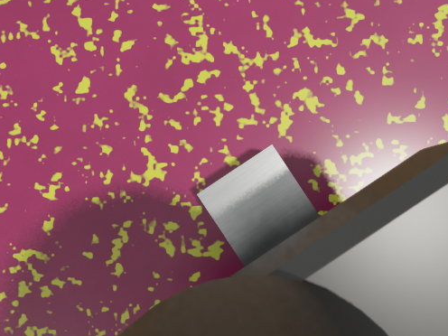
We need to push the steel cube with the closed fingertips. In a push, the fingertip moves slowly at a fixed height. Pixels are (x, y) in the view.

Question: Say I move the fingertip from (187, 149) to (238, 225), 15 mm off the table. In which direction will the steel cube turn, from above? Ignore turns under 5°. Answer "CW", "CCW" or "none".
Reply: CCW
